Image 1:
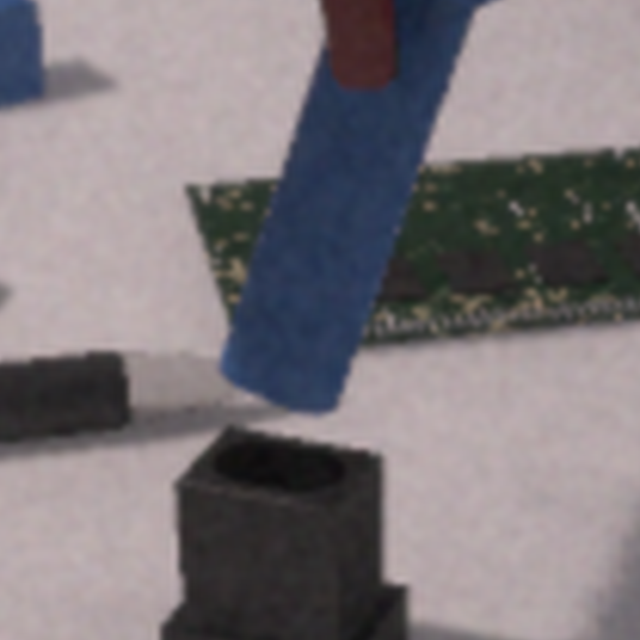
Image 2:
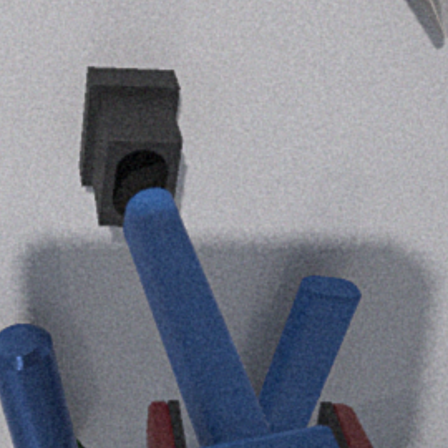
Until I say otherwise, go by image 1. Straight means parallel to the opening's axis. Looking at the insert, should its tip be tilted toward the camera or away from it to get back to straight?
away
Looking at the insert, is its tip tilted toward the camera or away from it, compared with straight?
toward
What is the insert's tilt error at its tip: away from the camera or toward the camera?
The tip is off by 4° toward the camera.
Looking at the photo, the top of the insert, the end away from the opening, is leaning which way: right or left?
right
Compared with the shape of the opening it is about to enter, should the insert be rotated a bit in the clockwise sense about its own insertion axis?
Yes
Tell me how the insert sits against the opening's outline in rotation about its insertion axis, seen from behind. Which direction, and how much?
Counterclockwise, 3 degrees
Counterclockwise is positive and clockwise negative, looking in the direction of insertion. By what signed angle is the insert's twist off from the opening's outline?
+3°
